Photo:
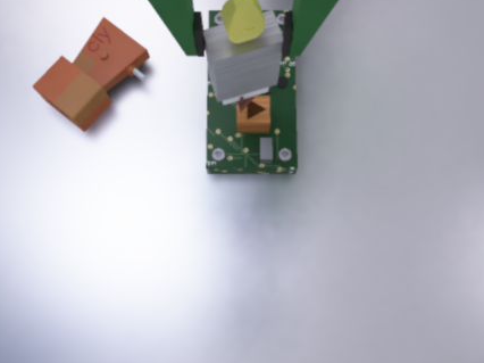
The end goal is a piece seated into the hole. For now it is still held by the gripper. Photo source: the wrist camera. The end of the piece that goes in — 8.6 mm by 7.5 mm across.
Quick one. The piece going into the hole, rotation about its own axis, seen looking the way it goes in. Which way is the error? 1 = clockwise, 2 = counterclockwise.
2
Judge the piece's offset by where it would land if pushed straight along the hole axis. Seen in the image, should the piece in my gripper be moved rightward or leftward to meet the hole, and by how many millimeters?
Rightward, 4 mm
